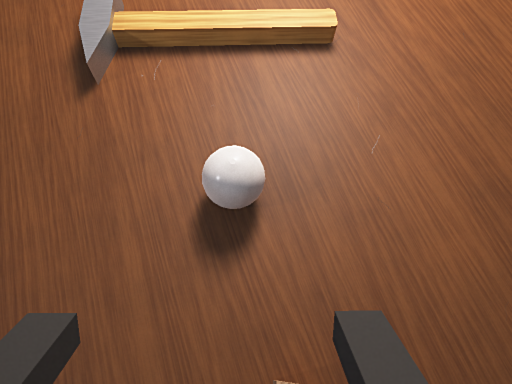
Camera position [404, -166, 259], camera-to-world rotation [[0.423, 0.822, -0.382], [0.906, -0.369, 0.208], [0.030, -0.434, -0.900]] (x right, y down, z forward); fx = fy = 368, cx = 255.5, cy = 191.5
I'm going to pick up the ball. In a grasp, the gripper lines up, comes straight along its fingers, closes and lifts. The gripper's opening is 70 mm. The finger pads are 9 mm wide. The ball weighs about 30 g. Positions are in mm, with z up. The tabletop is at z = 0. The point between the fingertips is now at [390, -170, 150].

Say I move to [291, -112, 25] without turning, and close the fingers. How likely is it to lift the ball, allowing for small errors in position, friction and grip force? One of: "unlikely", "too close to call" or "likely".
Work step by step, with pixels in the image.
Open fingertips: [199, 176] and [296, 177]
Their height above the table: 25 mm
Way in: clear.
The fingers overlap it by 21 mm from their tips.
Width at the pads: 44 mm
Once gripped, the pads press on it about 10° from head-on.
Weight: about 30 g
Center of mass: [233, 177]
The pads can hold that.
Answer: likely

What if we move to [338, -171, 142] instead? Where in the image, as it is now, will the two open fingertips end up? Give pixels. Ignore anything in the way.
[53, 186] and [254, 187]

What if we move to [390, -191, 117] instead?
[59, 362] and [261, 360]

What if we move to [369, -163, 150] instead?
[89, 247] and [320, 247]

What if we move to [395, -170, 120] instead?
[119, 350] and [321, 348]

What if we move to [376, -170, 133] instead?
[91, 292] and [301, 291]

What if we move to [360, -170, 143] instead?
[66, 238] and [282, 238]
